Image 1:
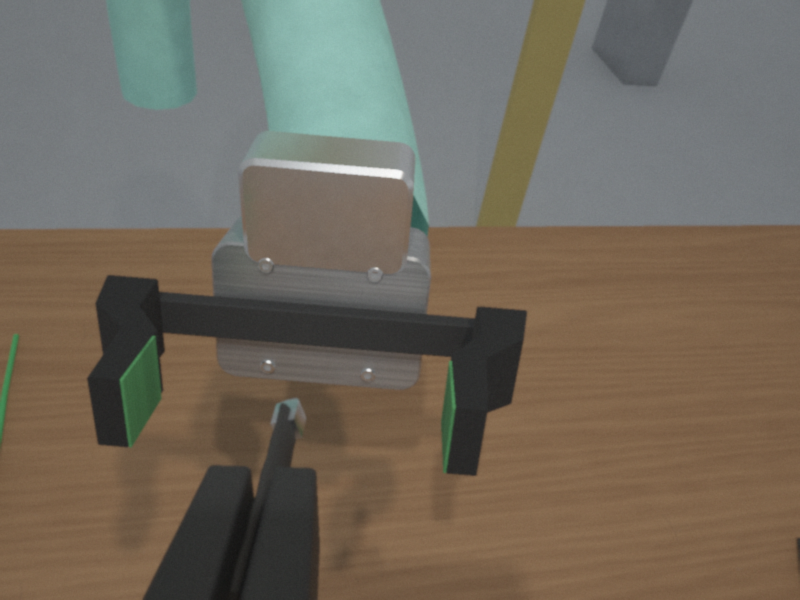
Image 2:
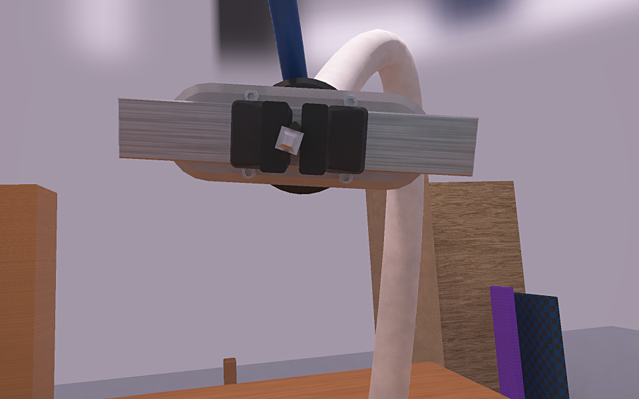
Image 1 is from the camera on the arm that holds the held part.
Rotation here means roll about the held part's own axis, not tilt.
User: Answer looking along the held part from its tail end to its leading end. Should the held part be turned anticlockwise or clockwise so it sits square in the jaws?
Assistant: Clockwise
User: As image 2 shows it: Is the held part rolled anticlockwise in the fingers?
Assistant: No
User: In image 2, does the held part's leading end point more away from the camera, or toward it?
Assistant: Toward
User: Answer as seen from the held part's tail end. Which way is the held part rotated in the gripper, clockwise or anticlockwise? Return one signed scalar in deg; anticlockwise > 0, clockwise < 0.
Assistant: +16
